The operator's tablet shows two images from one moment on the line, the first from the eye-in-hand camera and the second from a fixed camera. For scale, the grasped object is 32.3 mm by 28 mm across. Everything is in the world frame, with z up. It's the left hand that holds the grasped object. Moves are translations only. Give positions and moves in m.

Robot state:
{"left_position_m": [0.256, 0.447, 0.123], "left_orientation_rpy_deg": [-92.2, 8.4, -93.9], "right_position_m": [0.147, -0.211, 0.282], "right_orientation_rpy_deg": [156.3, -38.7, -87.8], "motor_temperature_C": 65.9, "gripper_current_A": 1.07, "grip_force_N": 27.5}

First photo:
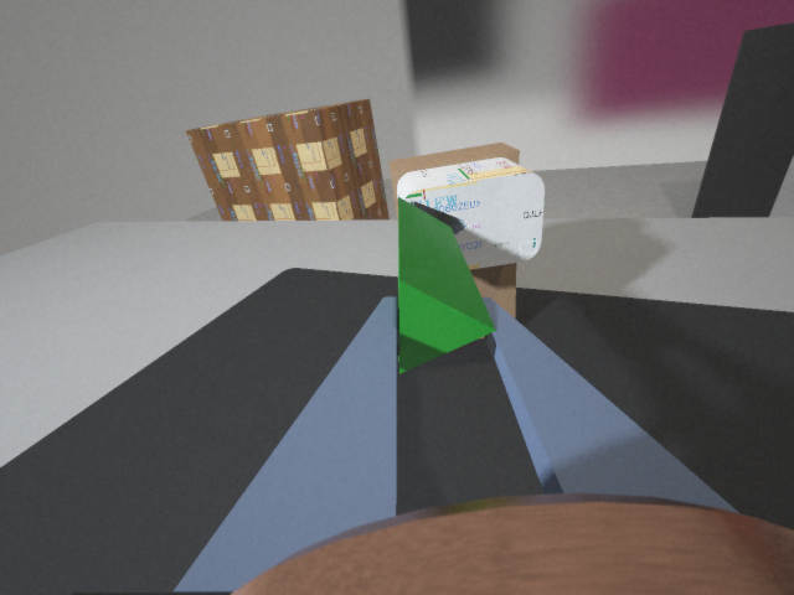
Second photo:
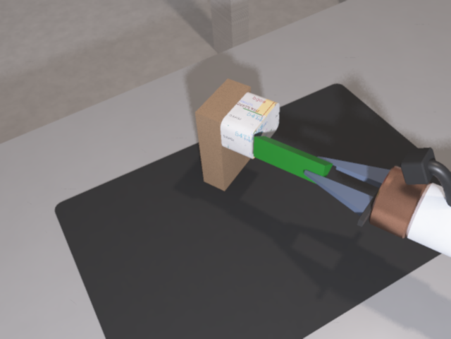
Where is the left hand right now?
[0.256, 0.447, 0.123]
